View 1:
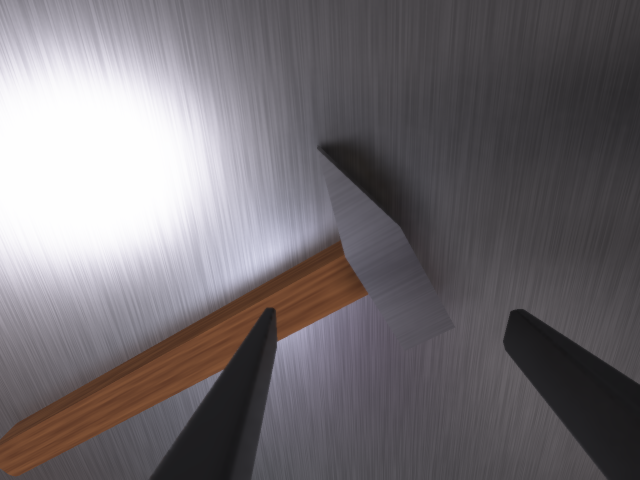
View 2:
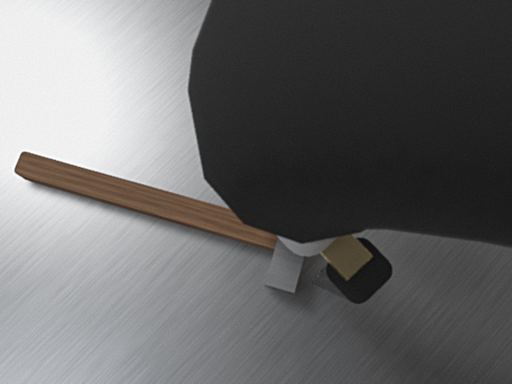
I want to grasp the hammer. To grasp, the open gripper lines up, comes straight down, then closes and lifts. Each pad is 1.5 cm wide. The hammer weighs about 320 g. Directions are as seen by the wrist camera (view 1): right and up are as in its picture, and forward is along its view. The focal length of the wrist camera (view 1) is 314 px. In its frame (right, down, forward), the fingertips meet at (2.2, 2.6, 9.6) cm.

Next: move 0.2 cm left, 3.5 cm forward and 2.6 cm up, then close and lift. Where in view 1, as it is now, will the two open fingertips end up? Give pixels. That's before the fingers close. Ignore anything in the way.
(284, 240) and (452, 241)

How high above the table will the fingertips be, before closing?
0.7 cm

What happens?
It's held firmly, and lifts cleanly.

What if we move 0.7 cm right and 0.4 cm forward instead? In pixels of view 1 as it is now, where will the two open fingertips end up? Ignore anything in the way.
(299, 322) and (521, 323)
